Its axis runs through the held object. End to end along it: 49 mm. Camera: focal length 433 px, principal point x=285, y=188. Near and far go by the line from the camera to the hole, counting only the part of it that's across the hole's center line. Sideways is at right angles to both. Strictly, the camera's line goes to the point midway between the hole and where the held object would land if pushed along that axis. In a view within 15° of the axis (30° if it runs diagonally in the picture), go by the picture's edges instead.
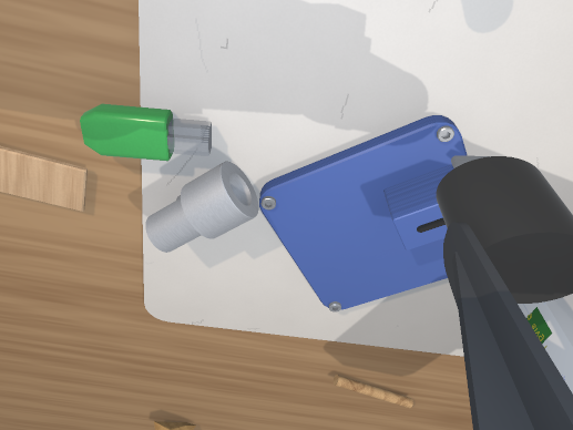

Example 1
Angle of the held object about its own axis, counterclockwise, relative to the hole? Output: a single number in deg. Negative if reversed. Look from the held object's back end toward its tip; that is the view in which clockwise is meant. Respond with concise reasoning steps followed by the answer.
Across its tip, its midline runs from x=451, y=158 to x=492, y=159
Matched to the hole, that would run from x=451, y=166 to x=492, y=152
So it's rolled about 26° clockwise
=> -26
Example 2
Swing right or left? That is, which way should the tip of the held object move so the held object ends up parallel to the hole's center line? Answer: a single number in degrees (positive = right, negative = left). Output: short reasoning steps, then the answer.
Tip at x=471, y=159
30 mm back along its center line: x=504, y=219
If it were straight, that would be at x=510, y=217
The difference has a component of 5.7 px left
At about 4.02 px/mm, that's 5.7 / 4.02 = 1.4 mm
Its back end leans asin(1.4 / 30) = 3° that way, so its tip points right
=> -3
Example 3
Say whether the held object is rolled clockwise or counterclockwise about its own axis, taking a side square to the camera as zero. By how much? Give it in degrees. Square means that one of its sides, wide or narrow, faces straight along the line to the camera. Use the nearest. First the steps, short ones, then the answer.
Across its tip, its midline runs from x=451, y=158 to x=492, y=159
Square to the camera, that would run from x=452, y=168 to x=491, y=149
So it's rolled about 36° clockwise
=> 36° clockwise
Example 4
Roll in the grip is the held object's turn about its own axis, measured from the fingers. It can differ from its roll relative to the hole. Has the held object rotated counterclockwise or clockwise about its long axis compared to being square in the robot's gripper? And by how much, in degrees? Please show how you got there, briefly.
Across its tip, its midline runs from x=451, y=158 to x=492, y=159
Square in the fingers, that would run from x=451, y=158 to x=492, y=159
So it's rolled about 0°
=> 0°
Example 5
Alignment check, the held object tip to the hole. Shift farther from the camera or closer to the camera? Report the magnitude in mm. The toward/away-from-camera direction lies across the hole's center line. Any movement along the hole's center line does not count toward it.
21.8 mm farther
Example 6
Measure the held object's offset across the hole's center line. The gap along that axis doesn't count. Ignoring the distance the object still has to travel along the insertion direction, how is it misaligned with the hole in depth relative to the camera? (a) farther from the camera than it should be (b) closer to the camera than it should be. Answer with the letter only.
b
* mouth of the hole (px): x=436, y=223
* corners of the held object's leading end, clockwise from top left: x=452, y=155, x=493, y=156, x=490, y=163, x=450, y=162
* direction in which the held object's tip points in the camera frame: [0.05, -0.59, 0.80]
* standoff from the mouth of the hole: 2.4 mm
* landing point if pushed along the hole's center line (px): x=469, y=155
